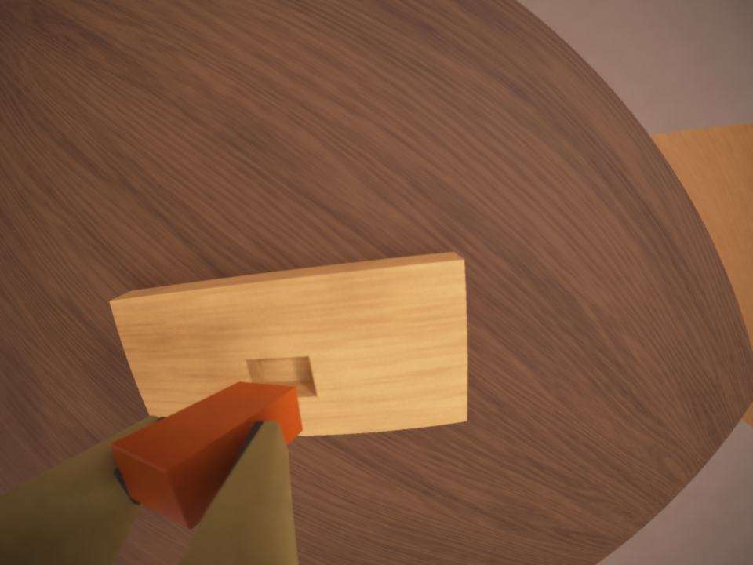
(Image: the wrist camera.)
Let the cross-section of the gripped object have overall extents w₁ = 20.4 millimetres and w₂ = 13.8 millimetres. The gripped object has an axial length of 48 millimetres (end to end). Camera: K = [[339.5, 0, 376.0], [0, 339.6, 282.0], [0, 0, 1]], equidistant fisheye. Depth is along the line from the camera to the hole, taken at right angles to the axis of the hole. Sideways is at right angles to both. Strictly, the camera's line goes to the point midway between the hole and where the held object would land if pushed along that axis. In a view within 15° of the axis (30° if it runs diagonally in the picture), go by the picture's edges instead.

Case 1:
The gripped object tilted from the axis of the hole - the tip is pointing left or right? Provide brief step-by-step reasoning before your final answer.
Tip at (270, 405)
30 mm back along its center line: (202, 450)
If it were straight, that would be at (237, 476)
The difference has a component of 42.2 px left
At about 4.38 px/mm, that's 42.2 / 4.38 = 9.6 mm
Its tail end leans asin(9.6 / 30) = 19° that way, so its tip points right
So: right
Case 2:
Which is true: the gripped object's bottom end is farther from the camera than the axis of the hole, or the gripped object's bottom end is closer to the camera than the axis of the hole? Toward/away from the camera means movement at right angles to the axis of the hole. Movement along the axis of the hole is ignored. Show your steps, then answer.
Tip at (270, 405), hole at (280, 379)
Gap along the axis ≈ 13.4 mm
Pushed straight in, it lands at (281, 382)
Its miss has a component of 2.3 px farther from the camera
Scale that way ≈ 2.43 px/mm
Offset = 2.3 / 2.43 = 0.9 mm
So: farther
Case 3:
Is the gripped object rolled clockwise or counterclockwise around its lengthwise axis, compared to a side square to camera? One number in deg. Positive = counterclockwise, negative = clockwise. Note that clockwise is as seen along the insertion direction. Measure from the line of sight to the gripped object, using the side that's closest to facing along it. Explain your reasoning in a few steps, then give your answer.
Across its tip, its midline runs from (266, 383) to (274, 425)
Square to the camera, that would run from (257, 386) to (284, 424)
So it's rolled about 33° clockwise
So: -33
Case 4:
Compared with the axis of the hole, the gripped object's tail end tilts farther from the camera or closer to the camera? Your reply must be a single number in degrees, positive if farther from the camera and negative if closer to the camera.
-1
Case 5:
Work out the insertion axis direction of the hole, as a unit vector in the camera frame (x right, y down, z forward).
[0.00, -0.25, 0.97]
